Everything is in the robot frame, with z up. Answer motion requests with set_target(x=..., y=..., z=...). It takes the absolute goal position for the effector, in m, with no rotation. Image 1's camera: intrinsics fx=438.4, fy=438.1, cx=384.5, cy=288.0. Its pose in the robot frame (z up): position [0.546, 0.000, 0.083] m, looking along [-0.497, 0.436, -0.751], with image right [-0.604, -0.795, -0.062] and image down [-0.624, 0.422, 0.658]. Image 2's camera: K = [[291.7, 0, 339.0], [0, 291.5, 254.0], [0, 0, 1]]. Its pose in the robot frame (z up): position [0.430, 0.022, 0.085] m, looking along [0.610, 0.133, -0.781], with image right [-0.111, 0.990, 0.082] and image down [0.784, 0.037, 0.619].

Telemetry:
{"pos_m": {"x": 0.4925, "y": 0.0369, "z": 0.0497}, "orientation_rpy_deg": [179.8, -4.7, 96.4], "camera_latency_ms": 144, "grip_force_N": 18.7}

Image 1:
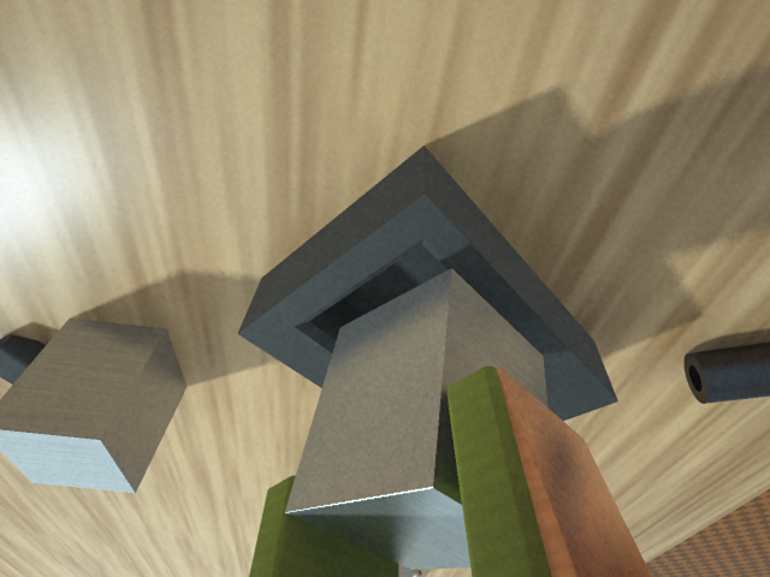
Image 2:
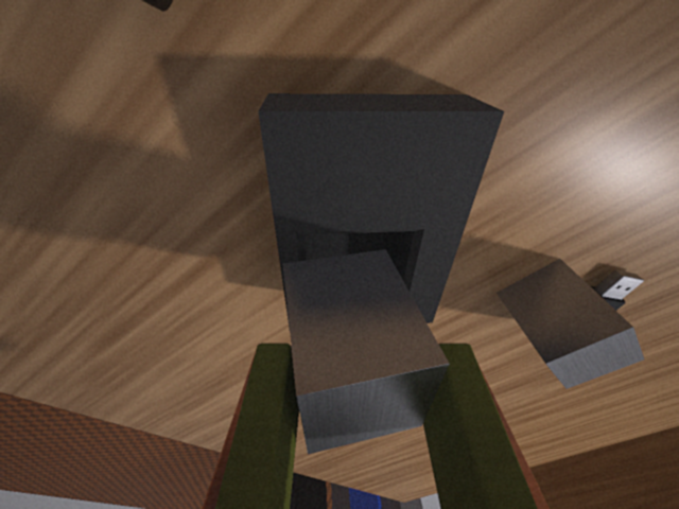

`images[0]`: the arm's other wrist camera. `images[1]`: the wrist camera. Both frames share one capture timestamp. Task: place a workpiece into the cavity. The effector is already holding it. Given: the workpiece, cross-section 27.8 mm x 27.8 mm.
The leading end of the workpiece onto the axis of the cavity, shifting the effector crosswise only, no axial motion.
set_target(x=0.4917, y=0.0440, z=0.0497)
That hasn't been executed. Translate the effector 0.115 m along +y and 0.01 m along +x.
set_target(x=0.5025, y=0.1519, z=0.0497)
